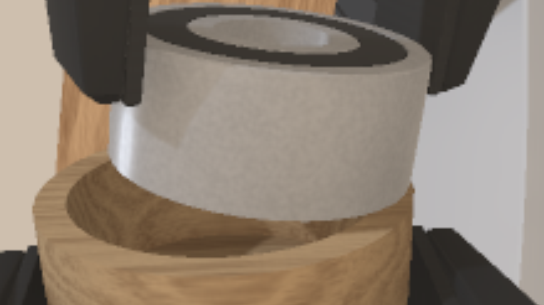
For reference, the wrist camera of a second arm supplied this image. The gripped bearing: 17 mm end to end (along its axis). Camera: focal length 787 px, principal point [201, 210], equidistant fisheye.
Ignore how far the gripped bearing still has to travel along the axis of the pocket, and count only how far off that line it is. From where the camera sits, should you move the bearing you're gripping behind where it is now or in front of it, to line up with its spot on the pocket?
In front
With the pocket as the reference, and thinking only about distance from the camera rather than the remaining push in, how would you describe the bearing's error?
Further from the camera than the target
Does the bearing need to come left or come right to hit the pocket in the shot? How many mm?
Left, 5.3 mm
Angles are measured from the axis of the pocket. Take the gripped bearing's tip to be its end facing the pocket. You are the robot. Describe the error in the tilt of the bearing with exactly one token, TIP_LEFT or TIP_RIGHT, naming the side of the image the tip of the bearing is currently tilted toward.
TIP_LEFT
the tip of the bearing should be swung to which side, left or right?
right
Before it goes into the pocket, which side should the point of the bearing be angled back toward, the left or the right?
It should be angled back toward the right.
